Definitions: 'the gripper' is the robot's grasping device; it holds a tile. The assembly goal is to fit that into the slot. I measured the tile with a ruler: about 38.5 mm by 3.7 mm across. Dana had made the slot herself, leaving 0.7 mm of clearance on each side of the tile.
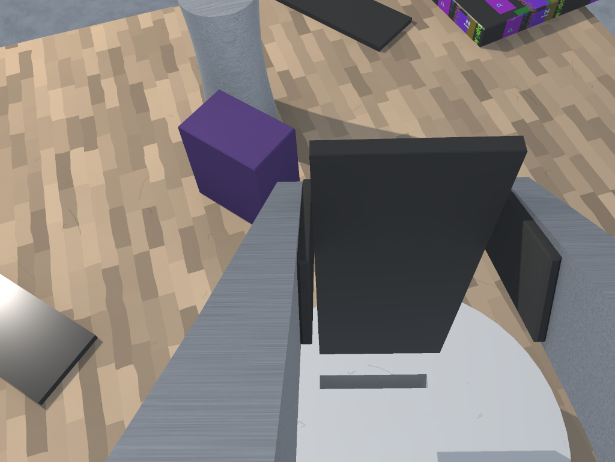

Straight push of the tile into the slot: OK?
Yes. It's lined up and straight, so push it straight in.
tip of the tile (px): (379, 348)
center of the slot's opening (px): (373, 381)
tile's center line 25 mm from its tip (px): (385, 316)
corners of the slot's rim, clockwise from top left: (319, 375), (426, 374), (428, 387), (319, 389)
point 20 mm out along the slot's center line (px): (376, 363)
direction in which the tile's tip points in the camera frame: [0.04, 0.54, 0.84]
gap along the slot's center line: 33.6 mm
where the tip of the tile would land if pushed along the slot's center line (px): (373, 381)
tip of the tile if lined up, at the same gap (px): (379, 348)
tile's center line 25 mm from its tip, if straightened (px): (384, 316)
